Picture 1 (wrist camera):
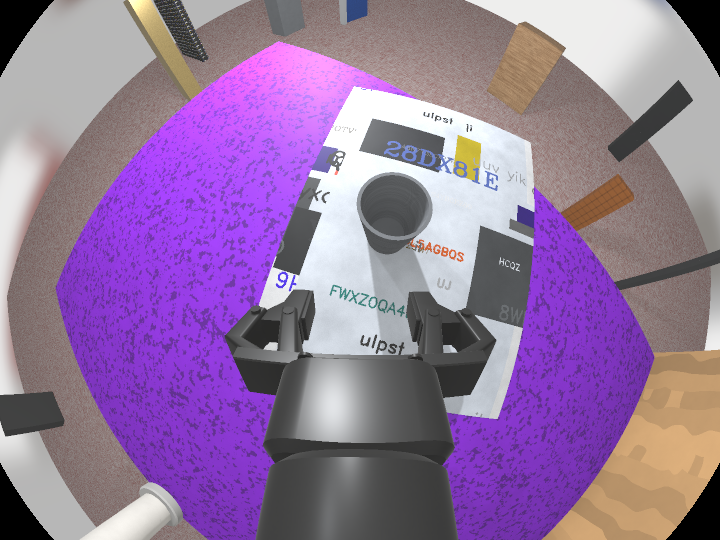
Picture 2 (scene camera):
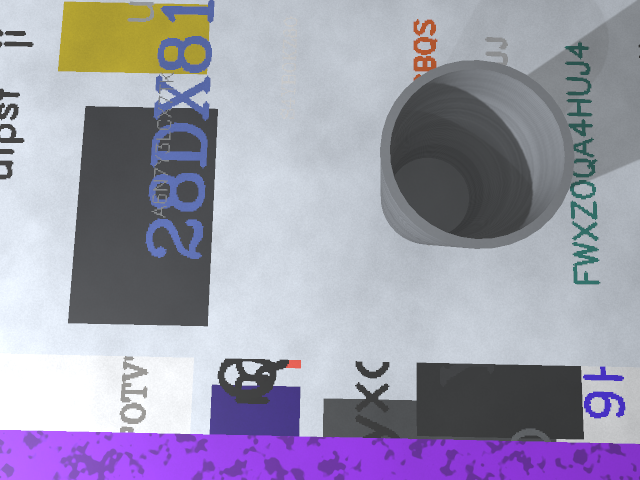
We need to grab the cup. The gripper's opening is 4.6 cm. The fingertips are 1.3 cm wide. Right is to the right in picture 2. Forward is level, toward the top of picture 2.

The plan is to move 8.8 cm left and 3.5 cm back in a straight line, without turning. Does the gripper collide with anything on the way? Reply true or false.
false
